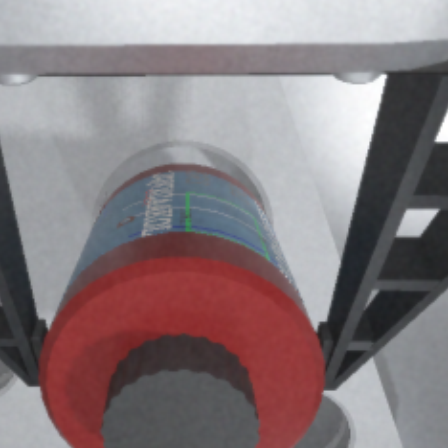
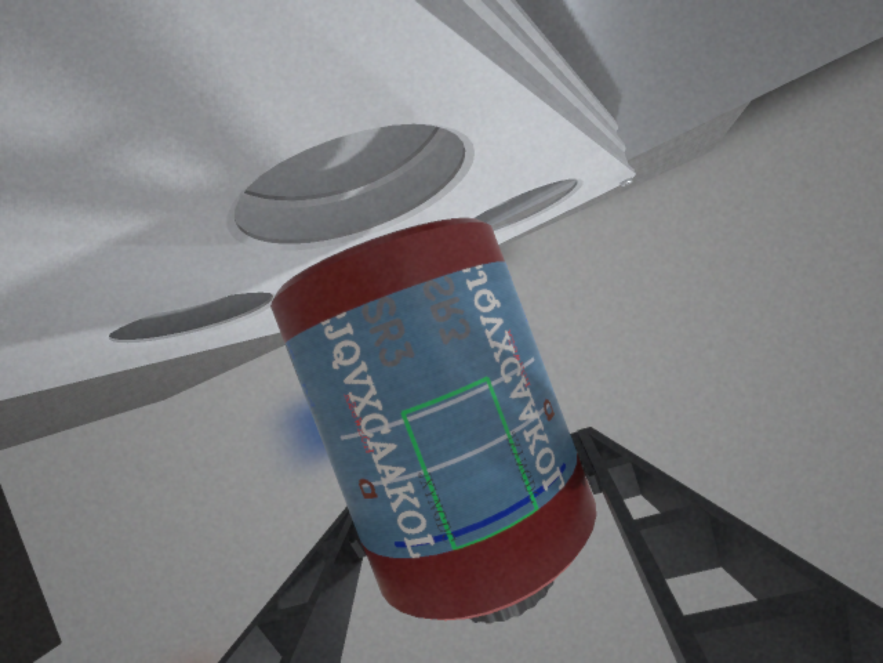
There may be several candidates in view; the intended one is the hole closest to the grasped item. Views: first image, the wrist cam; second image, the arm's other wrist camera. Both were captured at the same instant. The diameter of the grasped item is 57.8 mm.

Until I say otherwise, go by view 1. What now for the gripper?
It's lined up and straight, so guide it straight in.

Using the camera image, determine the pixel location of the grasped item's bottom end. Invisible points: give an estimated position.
(181, 255)

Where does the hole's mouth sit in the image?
(181, 236)

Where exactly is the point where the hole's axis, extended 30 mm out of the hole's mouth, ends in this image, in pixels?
(181, 271)

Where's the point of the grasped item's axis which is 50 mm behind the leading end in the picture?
(181, 334)

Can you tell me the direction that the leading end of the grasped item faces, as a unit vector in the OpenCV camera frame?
[0.03, -0.52, 0.85]

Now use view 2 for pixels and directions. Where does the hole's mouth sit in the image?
(359, 201)

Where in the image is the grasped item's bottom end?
(383, 264)

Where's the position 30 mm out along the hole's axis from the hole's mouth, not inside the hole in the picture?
(400, 310)

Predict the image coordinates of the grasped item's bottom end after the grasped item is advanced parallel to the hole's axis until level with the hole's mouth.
(359, 201)

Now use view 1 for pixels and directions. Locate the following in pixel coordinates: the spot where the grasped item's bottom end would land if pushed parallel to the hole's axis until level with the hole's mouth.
(181, 236)
